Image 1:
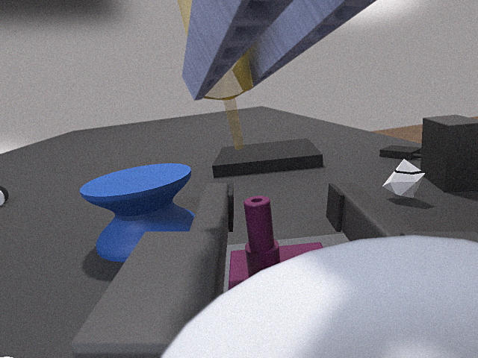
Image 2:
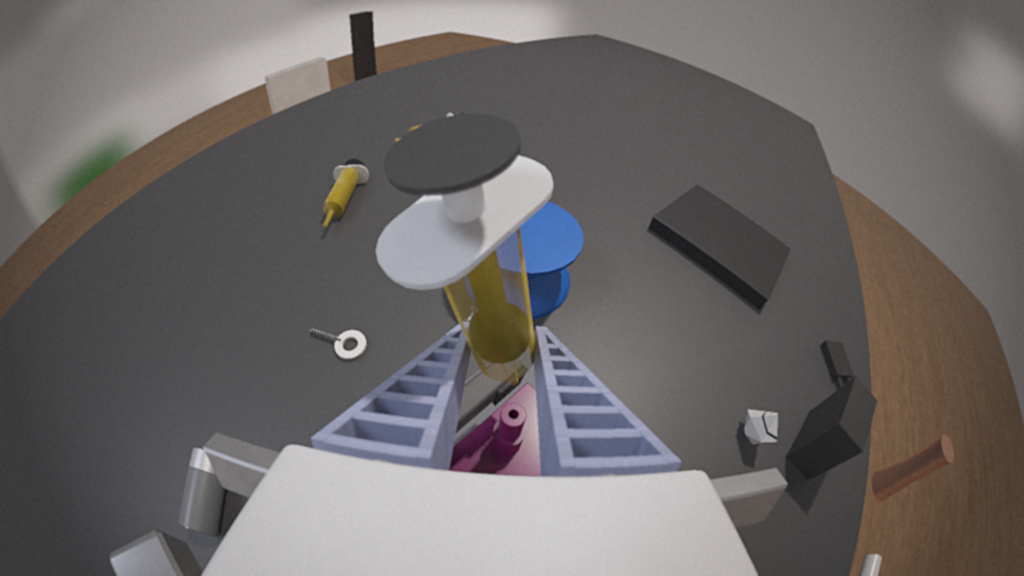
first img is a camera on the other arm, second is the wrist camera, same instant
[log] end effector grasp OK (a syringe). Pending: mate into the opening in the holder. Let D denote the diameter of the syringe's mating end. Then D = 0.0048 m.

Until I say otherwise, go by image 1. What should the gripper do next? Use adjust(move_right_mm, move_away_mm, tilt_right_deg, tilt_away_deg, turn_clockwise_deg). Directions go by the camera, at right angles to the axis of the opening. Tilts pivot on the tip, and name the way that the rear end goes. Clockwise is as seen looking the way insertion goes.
adjust(4.8, -1.8, 5, 11, 0)
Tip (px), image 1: [239, 147]
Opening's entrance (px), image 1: [256, 200]
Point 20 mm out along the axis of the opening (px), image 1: [251, 156]
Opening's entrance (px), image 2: [513, 414]
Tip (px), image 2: [513, 380]
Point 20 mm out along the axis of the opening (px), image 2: [518, 395]
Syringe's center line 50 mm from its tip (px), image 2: [494, 313]
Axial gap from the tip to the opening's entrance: 23.9 mm
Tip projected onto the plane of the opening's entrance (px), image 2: [508, 404]
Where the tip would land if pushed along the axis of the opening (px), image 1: [245, 200]
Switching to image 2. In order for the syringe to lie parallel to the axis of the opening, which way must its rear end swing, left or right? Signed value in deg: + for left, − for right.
-10
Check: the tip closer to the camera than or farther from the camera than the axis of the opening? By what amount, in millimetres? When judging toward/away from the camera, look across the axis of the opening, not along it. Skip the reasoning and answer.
Farther, 4.1 mm
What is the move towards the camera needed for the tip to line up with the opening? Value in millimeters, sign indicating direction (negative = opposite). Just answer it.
4.1
